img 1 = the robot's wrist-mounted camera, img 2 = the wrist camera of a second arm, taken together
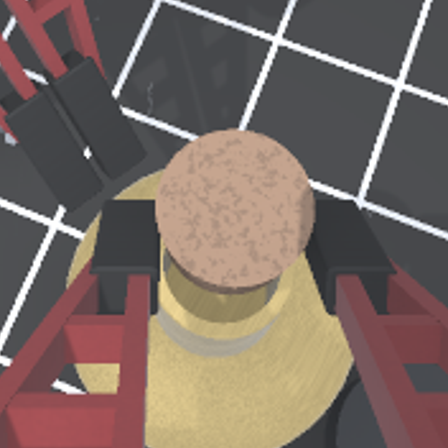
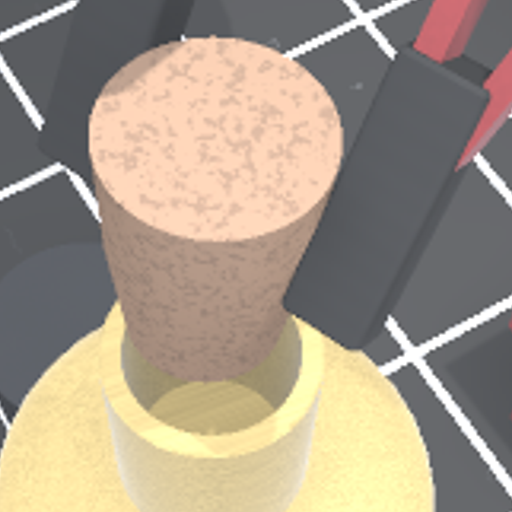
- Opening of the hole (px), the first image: [222, 262]
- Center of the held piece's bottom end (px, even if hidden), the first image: [225, 242]
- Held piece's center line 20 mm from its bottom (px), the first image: [230, 221]
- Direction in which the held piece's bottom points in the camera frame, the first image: [0.02, 0.31, 0.95]
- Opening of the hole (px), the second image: [211, 351]
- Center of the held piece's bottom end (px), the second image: [204, 311]
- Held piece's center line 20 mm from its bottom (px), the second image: [210, 213]
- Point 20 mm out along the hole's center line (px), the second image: [210, 271]
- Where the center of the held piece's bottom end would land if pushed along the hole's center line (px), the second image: [205, 358]
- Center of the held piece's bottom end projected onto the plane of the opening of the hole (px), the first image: [222, 255]

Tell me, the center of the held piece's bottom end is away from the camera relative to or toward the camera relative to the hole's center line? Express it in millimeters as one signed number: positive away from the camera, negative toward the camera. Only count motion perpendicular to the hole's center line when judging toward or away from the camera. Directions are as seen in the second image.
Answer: -1.0

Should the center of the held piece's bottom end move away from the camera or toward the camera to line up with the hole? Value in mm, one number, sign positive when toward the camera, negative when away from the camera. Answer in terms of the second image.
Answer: -1.0

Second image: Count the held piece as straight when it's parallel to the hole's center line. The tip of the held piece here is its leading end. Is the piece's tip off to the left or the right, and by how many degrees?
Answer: The left, 3°

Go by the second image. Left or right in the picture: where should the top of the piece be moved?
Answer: Left

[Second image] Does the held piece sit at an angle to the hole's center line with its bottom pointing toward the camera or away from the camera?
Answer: Toward

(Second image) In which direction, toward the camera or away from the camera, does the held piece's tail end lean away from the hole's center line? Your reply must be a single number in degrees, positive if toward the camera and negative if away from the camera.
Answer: -2

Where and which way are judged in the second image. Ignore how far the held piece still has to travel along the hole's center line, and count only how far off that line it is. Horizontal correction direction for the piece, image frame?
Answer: right

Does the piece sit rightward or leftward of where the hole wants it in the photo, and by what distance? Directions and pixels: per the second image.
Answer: Leftward, 0.8 mm
